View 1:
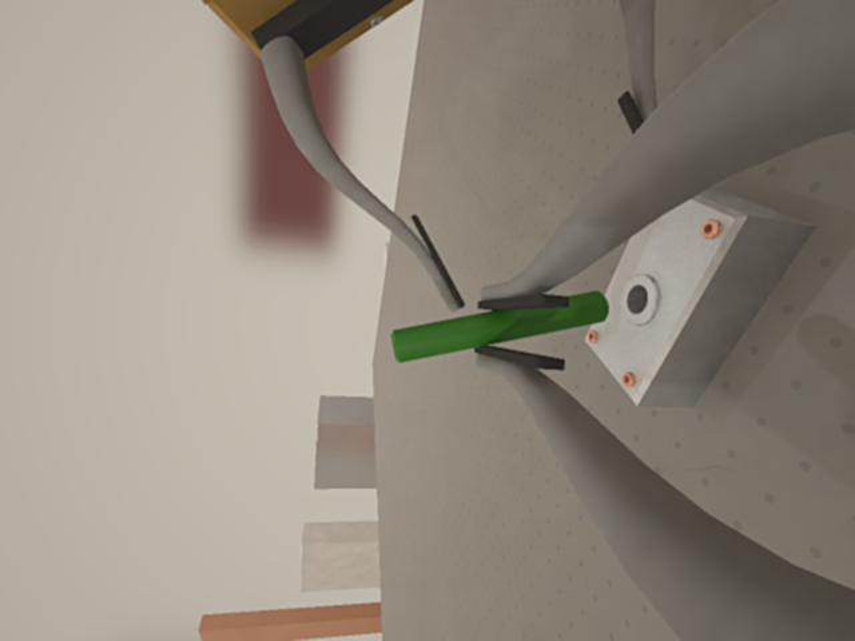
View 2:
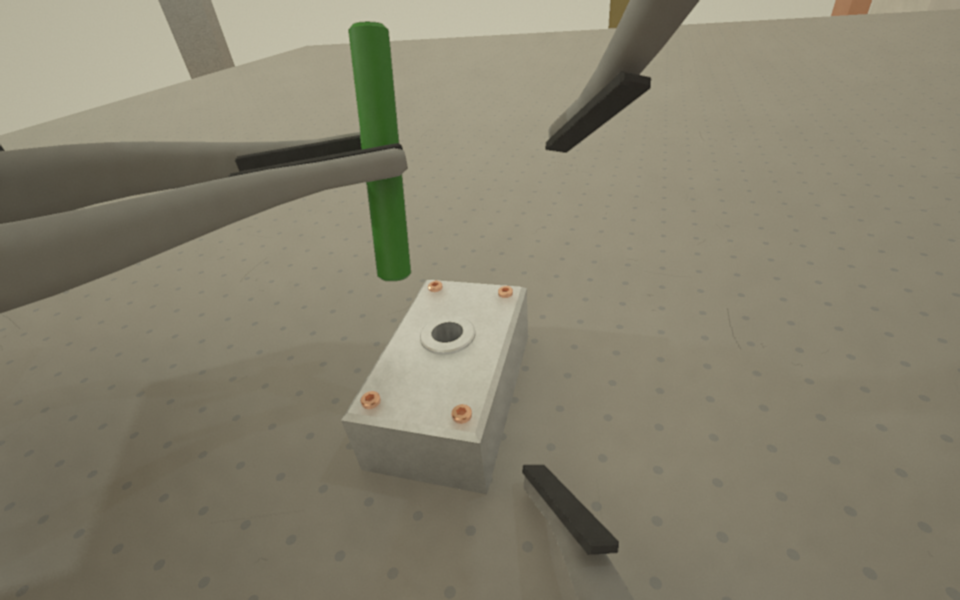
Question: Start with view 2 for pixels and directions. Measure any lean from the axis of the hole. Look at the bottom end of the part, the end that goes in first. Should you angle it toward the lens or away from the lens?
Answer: away

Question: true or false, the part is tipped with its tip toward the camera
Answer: true

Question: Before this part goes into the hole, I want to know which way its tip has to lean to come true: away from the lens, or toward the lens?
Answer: Away from the lens

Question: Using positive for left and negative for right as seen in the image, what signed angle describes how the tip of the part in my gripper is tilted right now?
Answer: 6°

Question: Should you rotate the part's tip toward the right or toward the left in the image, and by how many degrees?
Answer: Toward the right, 6°

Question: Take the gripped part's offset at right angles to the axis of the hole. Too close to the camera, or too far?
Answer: Too far.

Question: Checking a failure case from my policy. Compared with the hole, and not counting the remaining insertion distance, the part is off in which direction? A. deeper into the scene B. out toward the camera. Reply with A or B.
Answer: A

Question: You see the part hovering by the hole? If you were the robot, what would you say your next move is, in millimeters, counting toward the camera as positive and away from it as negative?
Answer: +2.7 mm

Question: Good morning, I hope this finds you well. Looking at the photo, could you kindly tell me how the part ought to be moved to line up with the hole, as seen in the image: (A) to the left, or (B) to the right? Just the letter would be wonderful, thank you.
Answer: B
